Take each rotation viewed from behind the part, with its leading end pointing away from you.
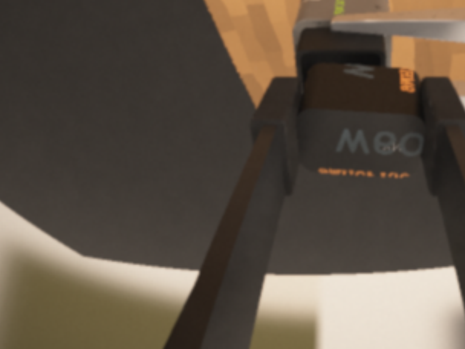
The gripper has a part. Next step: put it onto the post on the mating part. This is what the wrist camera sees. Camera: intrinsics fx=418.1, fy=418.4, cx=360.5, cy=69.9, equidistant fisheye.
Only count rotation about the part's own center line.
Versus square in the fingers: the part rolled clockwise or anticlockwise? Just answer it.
clockwise

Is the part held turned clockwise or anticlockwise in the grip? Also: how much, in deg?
2.4 degrees clockwise
